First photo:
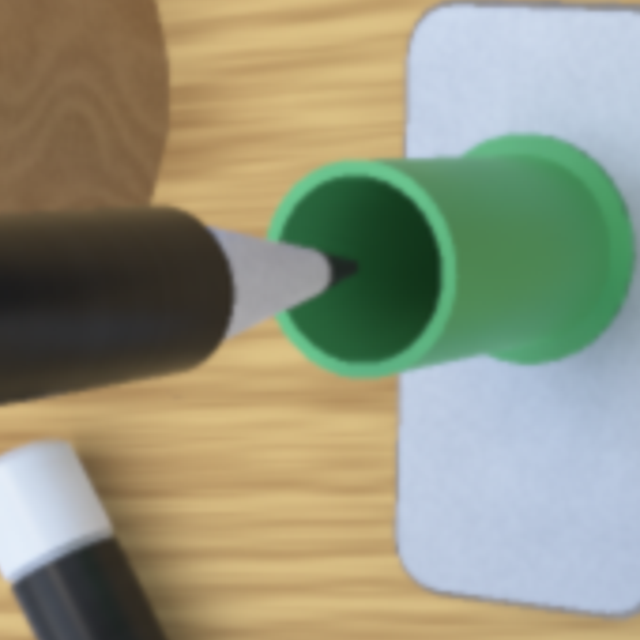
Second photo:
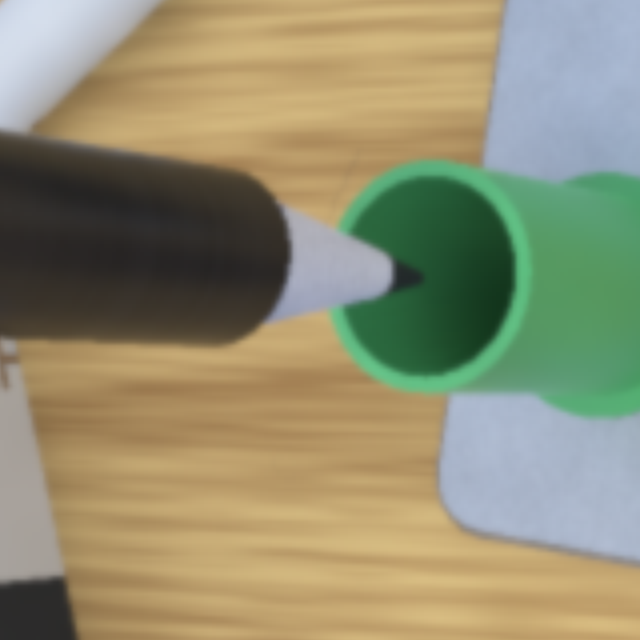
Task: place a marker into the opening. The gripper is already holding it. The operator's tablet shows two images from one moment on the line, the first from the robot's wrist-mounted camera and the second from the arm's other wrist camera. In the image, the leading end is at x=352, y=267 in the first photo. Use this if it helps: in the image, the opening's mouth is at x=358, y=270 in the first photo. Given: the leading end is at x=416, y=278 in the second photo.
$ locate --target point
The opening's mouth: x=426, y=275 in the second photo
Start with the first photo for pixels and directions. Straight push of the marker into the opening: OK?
Yes. It's lined up and straight, so slide it straight in.
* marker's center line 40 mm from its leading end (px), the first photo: x=52, y=303
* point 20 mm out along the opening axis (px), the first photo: x=225, y=286
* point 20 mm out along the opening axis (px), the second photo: x=286, y=260
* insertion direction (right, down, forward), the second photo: [0.36, 0.12, 0.93]
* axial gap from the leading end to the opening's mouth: 1.2 mm
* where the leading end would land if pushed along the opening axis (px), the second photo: x=424, y=279
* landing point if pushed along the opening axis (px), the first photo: x=359, y=266
